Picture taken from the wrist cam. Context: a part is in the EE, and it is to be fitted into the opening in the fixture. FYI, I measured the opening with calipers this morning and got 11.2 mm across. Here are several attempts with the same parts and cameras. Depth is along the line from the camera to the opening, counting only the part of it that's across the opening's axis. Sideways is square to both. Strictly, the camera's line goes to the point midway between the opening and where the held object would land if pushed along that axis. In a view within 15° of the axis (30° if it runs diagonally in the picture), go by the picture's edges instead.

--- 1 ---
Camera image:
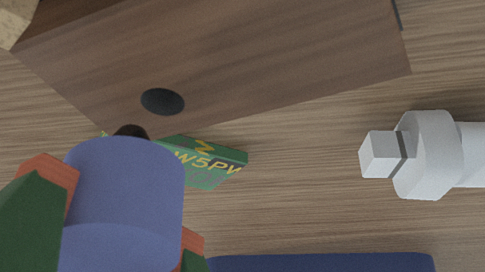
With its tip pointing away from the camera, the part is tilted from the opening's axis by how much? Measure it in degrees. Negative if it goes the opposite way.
+5
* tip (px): [132, 133]

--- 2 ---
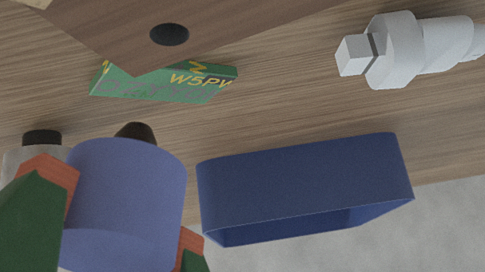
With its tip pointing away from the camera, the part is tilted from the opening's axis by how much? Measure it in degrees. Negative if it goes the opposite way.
+10
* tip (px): [138, 129]

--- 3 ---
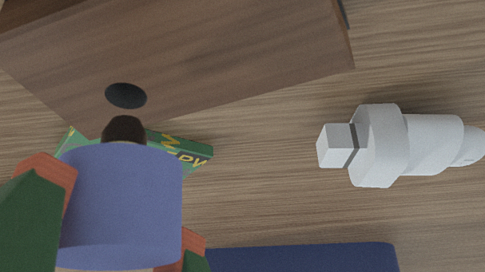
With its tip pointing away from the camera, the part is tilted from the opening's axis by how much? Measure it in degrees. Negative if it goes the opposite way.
-8
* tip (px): [125, 121]

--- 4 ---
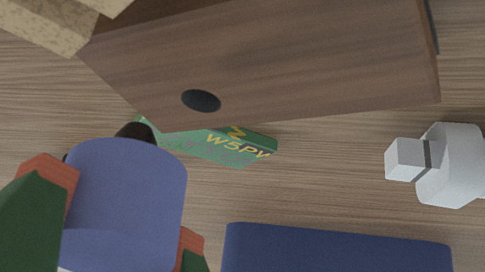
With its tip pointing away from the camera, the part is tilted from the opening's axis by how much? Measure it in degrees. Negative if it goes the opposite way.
+7
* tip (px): [138, 129]

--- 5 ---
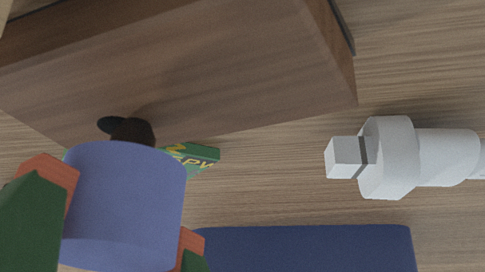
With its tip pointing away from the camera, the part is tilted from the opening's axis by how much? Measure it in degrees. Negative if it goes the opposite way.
0
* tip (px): [136, 124]

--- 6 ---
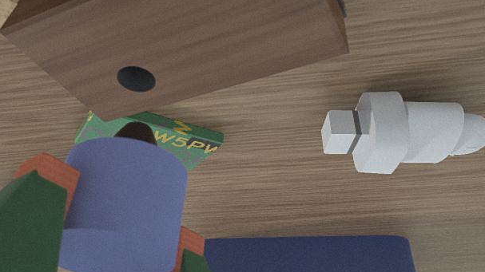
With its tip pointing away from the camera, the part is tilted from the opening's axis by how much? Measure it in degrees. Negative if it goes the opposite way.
0
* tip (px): [138, 129]

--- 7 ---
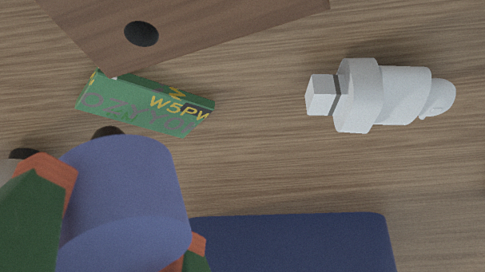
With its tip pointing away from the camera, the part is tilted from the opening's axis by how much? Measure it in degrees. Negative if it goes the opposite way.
+9
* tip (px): [107, 135]
